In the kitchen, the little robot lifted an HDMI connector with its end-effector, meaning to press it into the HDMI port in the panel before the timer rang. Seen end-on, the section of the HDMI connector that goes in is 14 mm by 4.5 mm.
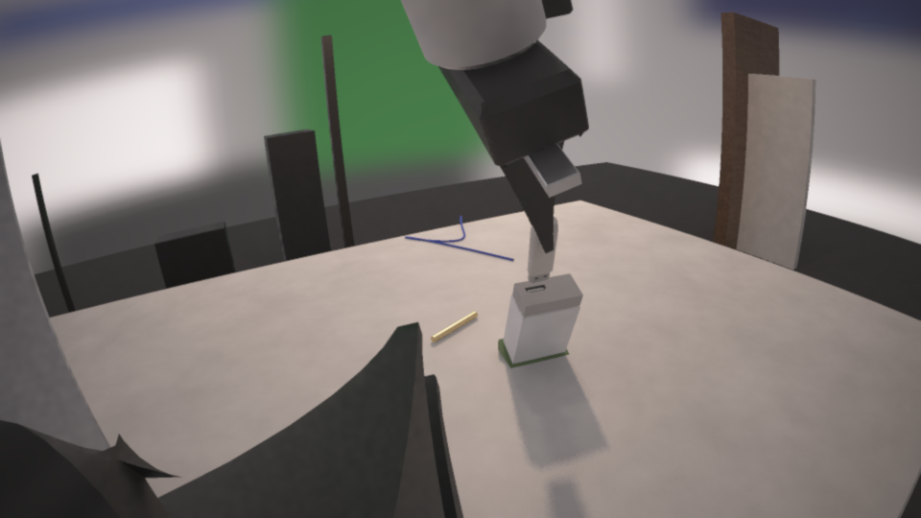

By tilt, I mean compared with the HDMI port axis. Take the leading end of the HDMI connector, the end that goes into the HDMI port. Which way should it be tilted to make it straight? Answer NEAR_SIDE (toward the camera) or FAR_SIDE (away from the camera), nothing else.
NEAR_SIDE
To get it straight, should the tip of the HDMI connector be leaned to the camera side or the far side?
Lean it 6.5° to the camera side.
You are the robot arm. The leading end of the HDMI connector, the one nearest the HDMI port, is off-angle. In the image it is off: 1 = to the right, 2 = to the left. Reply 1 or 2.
1
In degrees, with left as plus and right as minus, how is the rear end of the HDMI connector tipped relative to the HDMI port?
+3.8°
